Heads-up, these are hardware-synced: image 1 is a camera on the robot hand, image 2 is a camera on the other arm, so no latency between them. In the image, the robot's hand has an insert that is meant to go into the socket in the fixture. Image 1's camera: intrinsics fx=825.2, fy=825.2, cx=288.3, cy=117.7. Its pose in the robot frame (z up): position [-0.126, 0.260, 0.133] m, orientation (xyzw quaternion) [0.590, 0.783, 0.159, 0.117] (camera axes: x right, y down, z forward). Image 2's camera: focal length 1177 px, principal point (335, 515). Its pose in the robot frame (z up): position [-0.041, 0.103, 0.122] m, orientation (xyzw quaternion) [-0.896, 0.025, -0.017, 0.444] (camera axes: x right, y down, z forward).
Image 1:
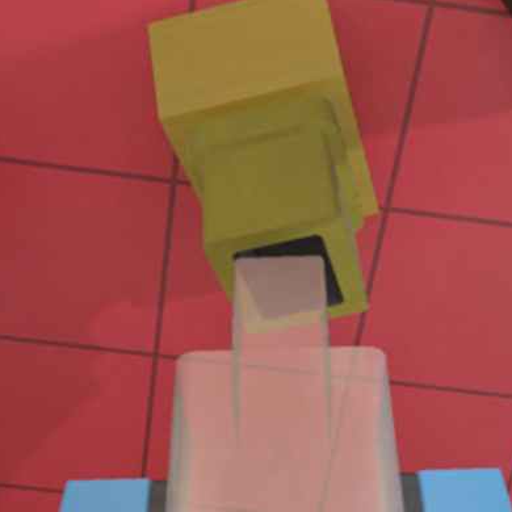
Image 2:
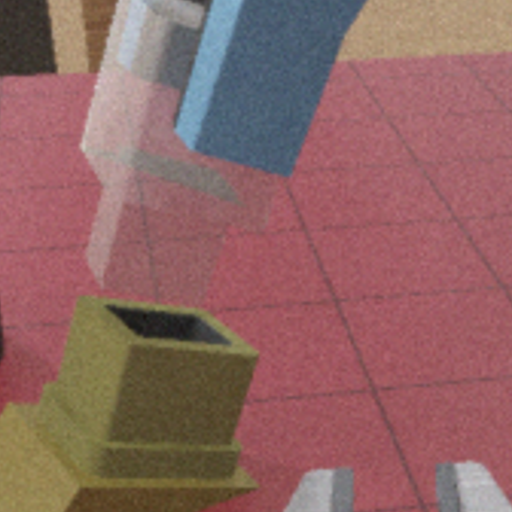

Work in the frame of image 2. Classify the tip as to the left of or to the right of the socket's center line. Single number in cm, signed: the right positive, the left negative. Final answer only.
-0.59
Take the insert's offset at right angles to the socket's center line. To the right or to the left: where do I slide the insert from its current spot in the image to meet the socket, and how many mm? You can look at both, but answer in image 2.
To the right, 5.9 mm
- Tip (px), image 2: (143, 283)
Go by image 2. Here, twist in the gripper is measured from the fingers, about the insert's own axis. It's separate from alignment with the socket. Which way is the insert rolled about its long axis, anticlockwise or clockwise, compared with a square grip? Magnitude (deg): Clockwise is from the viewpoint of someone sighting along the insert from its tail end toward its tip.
0 degrees
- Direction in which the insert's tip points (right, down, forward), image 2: [-0.34, 0.83, 0.45]
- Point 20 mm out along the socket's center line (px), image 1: (305, 403)
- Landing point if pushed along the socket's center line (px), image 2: (133, 322)
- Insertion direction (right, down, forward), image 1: [-0.10, -0.69, 0.72]
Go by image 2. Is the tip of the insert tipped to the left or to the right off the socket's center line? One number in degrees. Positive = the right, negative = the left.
-1
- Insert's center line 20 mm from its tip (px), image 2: (178, 164)
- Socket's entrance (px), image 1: (290, 279)
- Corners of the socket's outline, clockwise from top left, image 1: (233, 254), (319, 235), (343, 302), (265, 319)
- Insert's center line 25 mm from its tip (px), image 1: (284, 472)
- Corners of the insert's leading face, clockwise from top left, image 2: (87, 259), (182, 279), (200, 307), (101, 287)
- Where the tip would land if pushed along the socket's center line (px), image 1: (275, 253)
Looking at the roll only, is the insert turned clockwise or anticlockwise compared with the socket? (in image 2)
Clockwise
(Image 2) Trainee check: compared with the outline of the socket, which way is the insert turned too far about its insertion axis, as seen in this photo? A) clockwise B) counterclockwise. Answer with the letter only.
A
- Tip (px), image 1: (280, 292)
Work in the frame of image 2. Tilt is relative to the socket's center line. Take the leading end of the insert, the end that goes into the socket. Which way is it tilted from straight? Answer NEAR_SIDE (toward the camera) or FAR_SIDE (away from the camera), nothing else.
FAR_SIDE
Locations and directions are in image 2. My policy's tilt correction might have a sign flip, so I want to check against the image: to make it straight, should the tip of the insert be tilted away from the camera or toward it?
The tip should be tilted toward the camera.
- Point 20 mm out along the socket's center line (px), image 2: (201, 210)
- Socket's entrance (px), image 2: (169, 325)
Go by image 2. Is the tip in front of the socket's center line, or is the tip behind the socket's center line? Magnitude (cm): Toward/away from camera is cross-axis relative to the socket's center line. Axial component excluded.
In front, 0.43 cm
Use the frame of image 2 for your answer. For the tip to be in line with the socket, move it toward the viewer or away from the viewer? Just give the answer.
Away
